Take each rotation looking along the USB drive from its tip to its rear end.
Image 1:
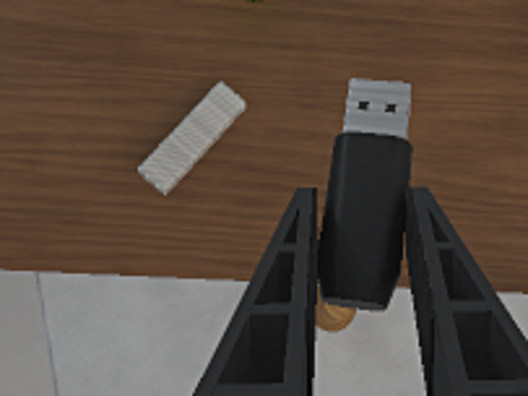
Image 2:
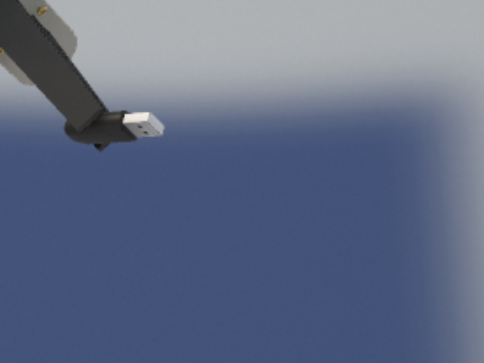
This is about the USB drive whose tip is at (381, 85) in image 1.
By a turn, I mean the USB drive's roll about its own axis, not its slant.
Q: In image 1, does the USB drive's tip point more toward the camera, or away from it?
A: Away
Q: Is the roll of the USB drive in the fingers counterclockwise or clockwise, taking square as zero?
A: Clockwise
